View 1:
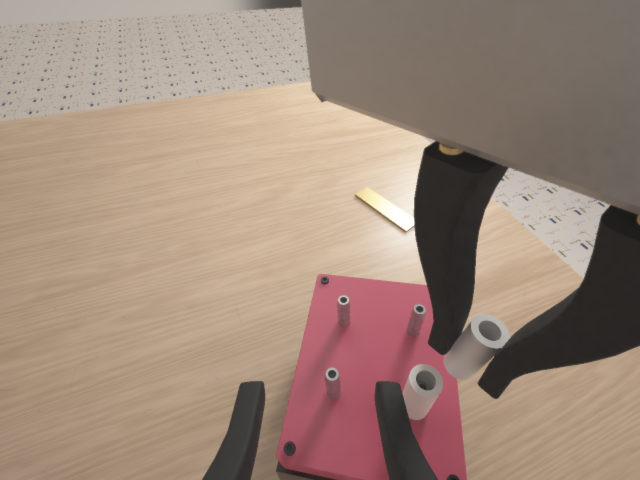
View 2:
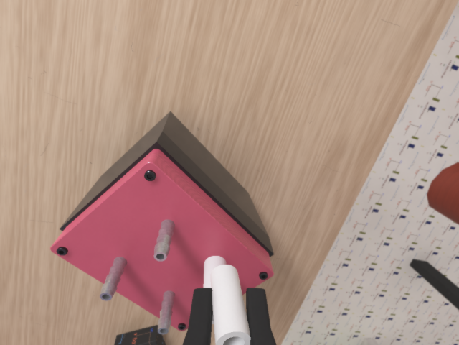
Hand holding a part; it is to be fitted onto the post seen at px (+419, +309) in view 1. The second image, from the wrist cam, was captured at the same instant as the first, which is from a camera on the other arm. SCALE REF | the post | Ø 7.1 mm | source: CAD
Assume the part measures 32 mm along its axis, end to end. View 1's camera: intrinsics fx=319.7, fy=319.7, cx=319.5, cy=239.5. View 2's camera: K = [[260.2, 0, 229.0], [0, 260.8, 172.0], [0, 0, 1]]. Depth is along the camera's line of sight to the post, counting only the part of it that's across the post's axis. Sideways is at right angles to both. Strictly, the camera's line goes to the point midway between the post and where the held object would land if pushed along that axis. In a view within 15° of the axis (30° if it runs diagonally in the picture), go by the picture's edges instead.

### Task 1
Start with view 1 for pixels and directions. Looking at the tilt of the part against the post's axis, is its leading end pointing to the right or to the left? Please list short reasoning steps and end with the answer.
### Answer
Leading end at (458, 364)
30 mm back along its center line: (488, 332)
If it were straight, that would be at (480, 331)
The difference has a component of 7.7 px to the right
At about 3.32 px/mm, that's 7.7 / 3.32 = 2.3 mm
Its tail end leans asin(2.3 / 30) = 4° that way, so its leading end points to the left
Answer: Left
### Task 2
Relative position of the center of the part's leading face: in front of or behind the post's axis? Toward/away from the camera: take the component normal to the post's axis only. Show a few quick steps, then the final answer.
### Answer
View 1: leading end at (458, 364), post at (419, 309)
View 2: leading end at (224, 274), post at (160, 256)
Let g be the gap along the axis, d the offset away from view 1's camera, and s the offset to the right in view 1
s ≈ 23.7 mm
In view 1 it looks -16.4 mm out along the axis: 0.54 g + 0.83 d - 0.11 s = -16.4
In view 2 it looks 2.9 mm out along the axis: 0.71 g - 0.59 d - 0.39 s = 2.9
Solving: g = 2.1 mm, d = -18.0 mm
Answer: In front
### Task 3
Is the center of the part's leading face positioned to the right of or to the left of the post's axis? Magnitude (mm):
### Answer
23.7 mm right
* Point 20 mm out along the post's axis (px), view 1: (427, 285)
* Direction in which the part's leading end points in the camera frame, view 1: [-0.01, 0.66, 0.75]
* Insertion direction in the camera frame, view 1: [0.07, 0.68, 0.73]
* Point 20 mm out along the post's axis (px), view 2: (150, 296)
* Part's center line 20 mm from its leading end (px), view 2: (229, 313)
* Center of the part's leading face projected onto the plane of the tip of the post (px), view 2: (223, 270)
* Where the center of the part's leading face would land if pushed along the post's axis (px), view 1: (457, 366)
